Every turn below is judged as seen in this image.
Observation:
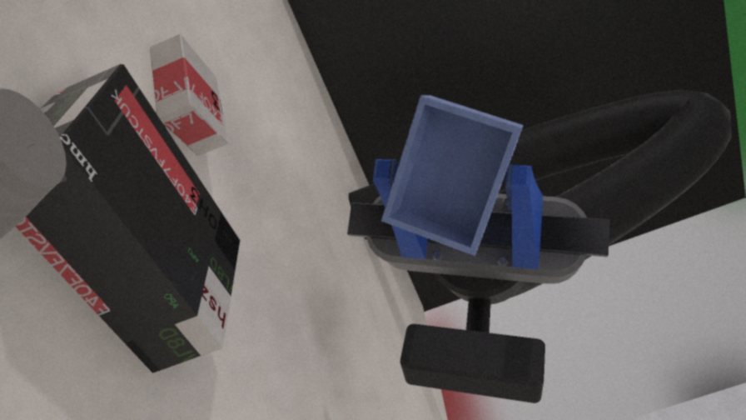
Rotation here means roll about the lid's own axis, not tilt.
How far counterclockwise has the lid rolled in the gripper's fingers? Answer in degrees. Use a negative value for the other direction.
-16

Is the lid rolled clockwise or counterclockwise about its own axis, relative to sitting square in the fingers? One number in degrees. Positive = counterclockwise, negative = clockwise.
-16
